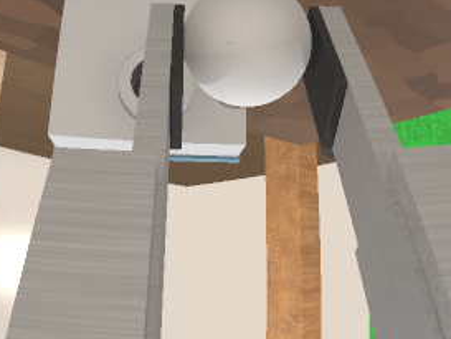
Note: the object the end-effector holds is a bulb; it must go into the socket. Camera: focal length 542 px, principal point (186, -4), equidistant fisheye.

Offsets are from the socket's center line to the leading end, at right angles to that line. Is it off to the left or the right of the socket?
right

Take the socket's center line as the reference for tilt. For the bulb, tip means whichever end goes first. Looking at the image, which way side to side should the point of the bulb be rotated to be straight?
Left

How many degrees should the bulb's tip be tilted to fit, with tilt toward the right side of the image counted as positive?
-4°
